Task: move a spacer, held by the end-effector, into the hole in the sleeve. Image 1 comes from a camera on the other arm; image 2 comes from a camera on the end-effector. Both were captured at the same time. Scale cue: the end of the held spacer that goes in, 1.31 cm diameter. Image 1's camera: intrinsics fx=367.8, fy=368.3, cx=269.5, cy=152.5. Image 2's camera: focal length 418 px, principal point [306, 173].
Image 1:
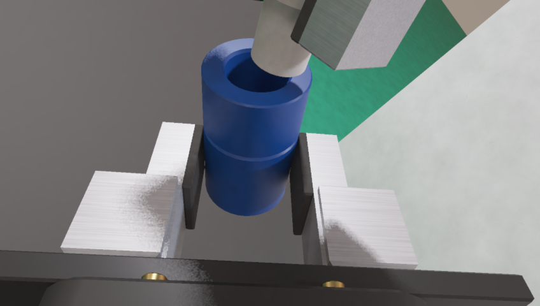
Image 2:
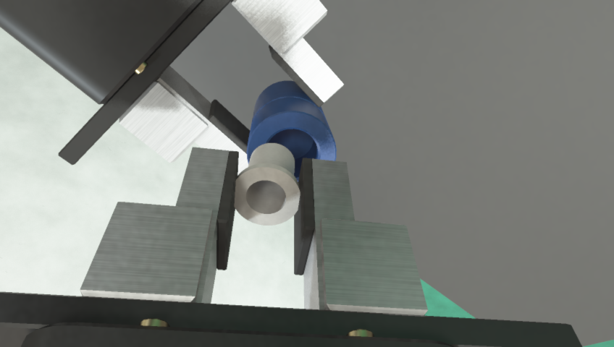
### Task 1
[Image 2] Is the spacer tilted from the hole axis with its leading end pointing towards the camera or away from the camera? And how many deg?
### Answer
6.2° towards
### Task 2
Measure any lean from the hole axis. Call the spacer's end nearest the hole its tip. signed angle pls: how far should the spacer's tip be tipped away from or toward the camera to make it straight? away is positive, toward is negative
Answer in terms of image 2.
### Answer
+6.2°
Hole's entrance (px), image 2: [291, 154]
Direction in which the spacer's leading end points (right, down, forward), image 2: [0.02, -0.49, 0.87]
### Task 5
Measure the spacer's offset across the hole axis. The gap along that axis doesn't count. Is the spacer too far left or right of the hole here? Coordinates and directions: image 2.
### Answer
left
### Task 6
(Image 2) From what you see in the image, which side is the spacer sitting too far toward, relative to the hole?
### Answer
The left
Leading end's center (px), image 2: [272, 163]
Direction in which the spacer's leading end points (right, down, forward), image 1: [-0.24, 0.65, 0.72]
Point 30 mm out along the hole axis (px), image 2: [296, 198]
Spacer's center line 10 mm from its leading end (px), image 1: [291, 19]
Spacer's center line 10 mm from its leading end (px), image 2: [269, 180]
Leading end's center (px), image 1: [278, 58]
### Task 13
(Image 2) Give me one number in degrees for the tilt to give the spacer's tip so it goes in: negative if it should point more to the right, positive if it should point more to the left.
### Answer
+4.9°
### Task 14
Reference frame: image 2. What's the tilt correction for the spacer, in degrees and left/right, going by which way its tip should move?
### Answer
4.9° left
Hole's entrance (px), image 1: [257, 68]
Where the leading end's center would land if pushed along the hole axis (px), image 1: [275, 80]
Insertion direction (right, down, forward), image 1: [-0.11, 0.65, 0.76]
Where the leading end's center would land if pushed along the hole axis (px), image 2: [272, 155]
